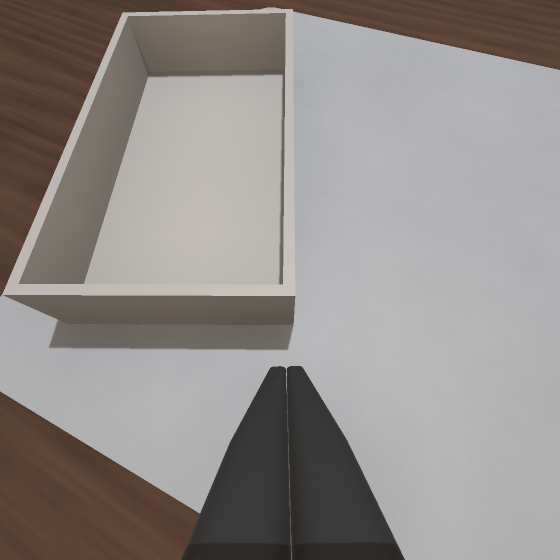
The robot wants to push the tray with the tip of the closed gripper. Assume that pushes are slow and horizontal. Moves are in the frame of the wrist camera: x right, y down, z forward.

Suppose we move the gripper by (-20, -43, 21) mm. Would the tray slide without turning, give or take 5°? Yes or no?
Yes

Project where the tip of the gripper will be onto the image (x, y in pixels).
(237, 263)
